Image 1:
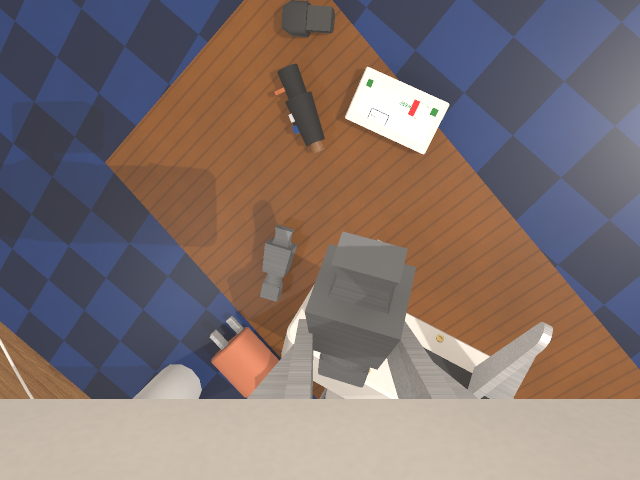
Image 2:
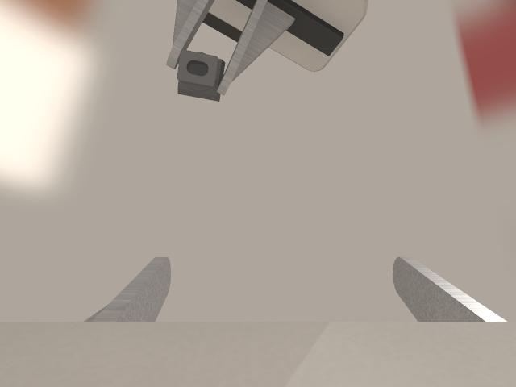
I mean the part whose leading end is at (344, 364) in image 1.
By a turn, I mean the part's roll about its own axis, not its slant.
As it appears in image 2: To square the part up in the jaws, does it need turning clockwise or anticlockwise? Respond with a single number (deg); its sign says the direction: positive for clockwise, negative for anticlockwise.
17
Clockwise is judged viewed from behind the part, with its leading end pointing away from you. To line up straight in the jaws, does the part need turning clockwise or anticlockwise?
anticlockwise
